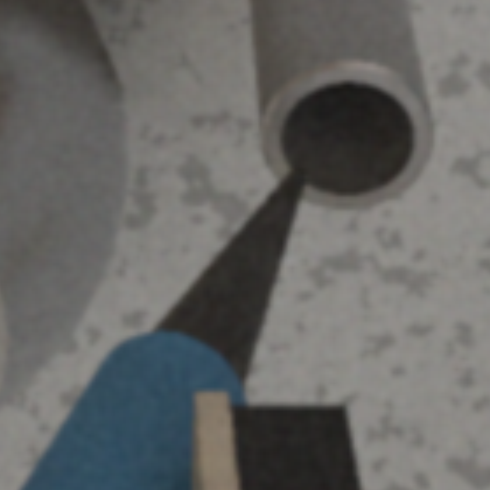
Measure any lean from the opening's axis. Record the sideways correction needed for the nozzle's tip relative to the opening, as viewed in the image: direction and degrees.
Left, 12.7°
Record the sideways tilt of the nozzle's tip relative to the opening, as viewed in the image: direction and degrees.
Right, 12.7°
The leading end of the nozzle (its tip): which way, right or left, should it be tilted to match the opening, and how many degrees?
Left, 12.7°
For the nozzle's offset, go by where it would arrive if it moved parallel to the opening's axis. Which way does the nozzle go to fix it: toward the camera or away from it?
Toward the camera, 1 mm.
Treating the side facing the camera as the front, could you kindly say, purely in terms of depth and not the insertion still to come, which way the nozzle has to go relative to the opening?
Toward the front
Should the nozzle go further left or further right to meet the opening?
right
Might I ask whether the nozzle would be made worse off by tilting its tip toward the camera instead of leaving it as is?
No
